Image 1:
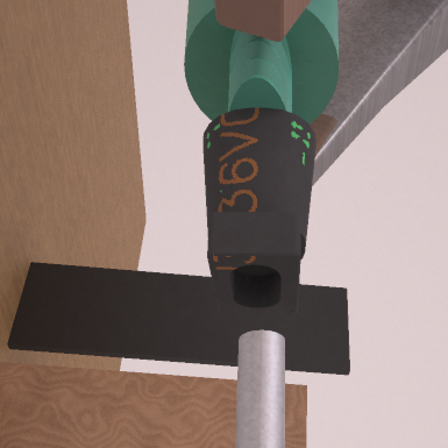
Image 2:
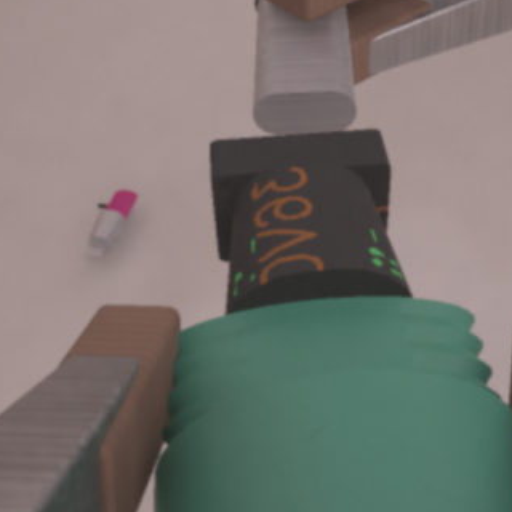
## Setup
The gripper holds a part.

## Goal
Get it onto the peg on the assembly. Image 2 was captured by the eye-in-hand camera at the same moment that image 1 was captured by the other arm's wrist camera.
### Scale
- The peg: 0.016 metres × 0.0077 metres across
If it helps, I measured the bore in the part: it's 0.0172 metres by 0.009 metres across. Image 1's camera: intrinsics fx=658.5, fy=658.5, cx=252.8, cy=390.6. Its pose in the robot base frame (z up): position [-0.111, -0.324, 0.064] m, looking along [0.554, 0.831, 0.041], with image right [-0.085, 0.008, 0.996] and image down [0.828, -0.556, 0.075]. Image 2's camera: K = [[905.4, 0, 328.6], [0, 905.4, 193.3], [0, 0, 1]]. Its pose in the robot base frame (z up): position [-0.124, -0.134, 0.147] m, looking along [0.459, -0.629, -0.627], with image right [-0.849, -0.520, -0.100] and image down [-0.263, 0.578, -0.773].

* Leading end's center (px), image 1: [256, 287]
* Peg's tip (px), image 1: [261, 352]
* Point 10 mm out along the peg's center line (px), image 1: [262, 301]
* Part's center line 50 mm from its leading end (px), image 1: [261, 66]
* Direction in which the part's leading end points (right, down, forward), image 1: [-0.02, 0.95, -0.30]
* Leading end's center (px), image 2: [296, 176]
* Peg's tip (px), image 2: [304, 113]
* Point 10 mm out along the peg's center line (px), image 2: [305, 153]
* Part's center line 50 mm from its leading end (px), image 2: [345, 487]
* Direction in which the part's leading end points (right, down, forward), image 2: [-0.12, -0.64, 0.76]
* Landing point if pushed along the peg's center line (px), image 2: [295, 120]
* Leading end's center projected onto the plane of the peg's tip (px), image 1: [254, 355]
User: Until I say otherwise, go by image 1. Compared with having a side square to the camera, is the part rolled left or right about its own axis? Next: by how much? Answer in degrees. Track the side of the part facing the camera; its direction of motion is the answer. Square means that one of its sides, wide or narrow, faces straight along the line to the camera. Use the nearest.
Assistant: Left, 2.7°
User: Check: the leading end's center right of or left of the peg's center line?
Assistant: Left
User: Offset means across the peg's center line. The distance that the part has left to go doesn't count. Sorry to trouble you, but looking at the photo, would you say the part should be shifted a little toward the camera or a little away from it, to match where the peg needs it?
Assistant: toward
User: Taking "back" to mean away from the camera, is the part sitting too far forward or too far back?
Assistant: too far back
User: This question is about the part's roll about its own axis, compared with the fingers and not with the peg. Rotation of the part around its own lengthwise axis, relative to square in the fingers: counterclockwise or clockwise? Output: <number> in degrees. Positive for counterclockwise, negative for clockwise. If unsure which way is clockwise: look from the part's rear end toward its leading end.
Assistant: 0.0
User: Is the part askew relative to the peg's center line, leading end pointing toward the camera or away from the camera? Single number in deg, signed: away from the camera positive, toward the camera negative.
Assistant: 5.0
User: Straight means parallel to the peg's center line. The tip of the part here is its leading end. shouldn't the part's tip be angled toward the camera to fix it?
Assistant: yes
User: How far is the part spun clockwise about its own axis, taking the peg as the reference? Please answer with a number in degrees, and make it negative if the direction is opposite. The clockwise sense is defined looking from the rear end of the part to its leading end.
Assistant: 2.0
